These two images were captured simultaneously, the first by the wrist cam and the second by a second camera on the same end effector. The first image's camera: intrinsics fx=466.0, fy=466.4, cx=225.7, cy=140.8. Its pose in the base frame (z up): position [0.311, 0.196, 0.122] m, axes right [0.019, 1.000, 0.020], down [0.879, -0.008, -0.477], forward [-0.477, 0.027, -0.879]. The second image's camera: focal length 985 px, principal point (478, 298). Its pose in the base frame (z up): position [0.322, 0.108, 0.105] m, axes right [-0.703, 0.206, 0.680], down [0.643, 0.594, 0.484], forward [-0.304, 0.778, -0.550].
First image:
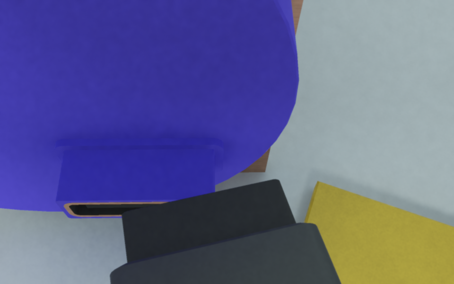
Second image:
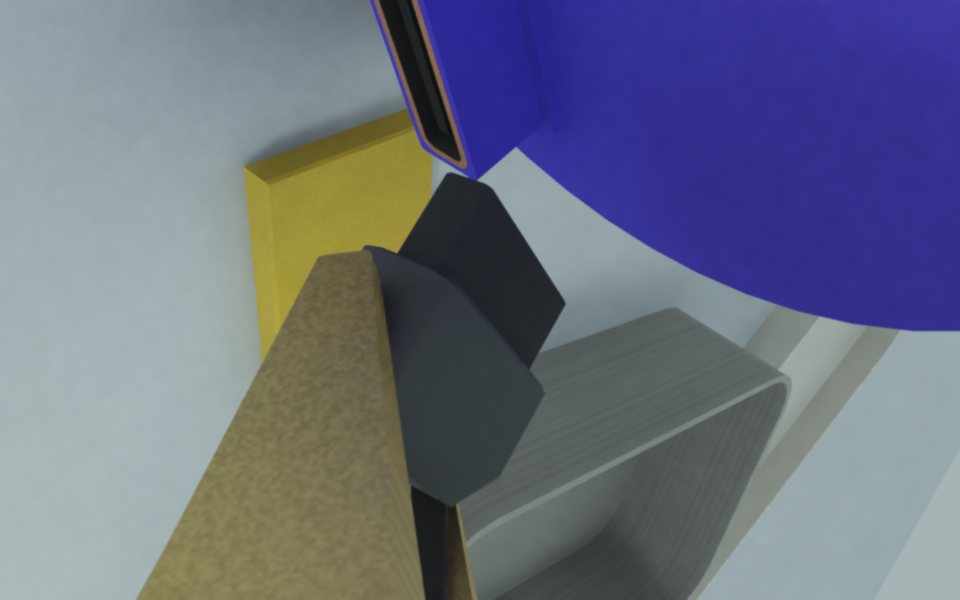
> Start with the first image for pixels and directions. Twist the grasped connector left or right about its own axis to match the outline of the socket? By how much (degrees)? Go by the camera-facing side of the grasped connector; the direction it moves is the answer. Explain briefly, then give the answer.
Across its leading end, its midline runs from (123, 220) to (278, 186)
Matched to the socket, that would run from (123, 220) to (278, 187)
So it's rolled about 1° left
So: 1 degree right

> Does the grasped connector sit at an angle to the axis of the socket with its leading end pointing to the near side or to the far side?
far side

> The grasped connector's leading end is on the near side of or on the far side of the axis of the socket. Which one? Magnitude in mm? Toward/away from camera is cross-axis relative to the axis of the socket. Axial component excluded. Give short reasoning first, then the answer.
The first image: leading end at (203, 203), socket at (138, 209)
The second image: leading end at (512, 243), socket at (416, 63)
Let g be the gap along the axis, d the offset away from the first image's camera, and s the offset to the right in the first image
s ≈ 12.7 mm
In the first image it looks -1.6 mm out along the axis: 0.94 g + 0.34 d - 0.02 s = -1.6
In the second image it looks 22.7 mm across the axis (down is positive): -0.74 d + 0.68 s = 22.7
Solving: g = 5.4 mm, d = -19.0 mm
So: 19.0 mm to the near side

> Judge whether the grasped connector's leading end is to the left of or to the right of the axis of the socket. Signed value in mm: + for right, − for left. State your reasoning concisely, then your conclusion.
Leading end at (203, 203), socket at (138, 209)
Gap along the axis ≈ 5.6 mm
Pushed straight in, it lands at (203, 175)
Its miss has a component of 62.3 px right
Scale that way ≈ 4.91 px/mm
Offset = 62.3 / 4.91 = 12.7 mm
So: +12.7

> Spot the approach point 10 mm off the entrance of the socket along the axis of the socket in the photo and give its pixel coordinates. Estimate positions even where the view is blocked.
(135, 254)

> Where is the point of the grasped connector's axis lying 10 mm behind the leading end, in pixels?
(215, 252)

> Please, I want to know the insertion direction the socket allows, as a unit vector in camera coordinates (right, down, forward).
[-0.02, -0.88, 0.48]

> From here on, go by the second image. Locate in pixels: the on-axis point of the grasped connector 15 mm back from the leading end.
(447, 353)

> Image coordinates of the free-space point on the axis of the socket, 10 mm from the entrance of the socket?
(352, 114)

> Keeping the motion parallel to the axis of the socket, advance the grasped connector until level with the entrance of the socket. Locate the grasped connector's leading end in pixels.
(544, 213)
